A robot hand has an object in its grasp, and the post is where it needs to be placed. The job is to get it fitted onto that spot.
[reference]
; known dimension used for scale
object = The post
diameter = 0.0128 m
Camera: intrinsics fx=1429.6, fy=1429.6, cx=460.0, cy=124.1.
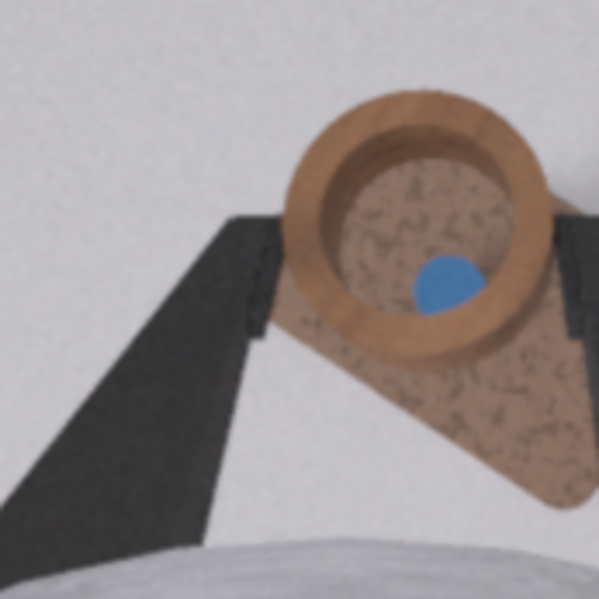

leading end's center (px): [430, 246]
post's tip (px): [449, 290]
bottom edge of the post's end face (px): [449, 326]
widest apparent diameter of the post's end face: 71 px
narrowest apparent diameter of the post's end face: 70 px
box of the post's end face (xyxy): [414, 255, 484, 326]
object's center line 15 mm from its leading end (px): [417, 220]
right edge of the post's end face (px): [484, 290]
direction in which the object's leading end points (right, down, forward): [0.09, 0.30, 0.95]

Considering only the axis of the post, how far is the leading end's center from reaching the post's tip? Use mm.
Can't tell exactly when looking along the axis: about 58 to 85 mm. A side view would settle it.

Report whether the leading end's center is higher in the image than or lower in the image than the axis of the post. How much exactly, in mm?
higher, 3 mm

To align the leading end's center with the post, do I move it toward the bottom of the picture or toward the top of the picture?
down
